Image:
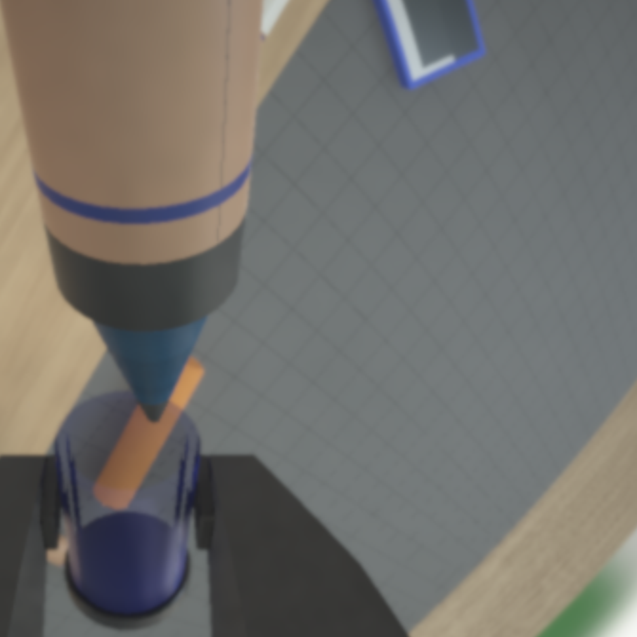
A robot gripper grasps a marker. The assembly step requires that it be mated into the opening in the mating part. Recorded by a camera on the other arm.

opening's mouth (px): [127, 441]
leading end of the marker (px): [154, 417]
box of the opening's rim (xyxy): [66, 398, 188, 489]
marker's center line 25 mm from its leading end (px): [148, 283]
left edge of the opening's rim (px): [66, 440]
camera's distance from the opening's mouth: 9.6 cm
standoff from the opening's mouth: 12 mm
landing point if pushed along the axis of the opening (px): [151, 473]
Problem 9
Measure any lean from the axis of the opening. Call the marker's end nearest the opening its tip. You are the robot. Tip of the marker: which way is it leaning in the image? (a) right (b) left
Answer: a
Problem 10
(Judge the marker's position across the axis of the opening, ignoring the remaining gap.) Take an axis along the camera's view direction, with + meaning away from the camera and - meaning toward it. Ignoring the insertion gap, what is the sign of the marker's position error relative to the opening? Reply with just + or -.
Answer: -
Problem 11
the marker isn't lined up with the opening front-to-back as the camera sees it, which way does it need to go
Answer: back, away from the camera
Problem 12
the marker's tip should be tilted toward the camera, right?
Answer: yes
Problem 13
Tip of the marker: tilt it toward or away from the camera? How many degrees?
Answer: Toward, 12°
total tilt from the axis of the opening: 12 degrees
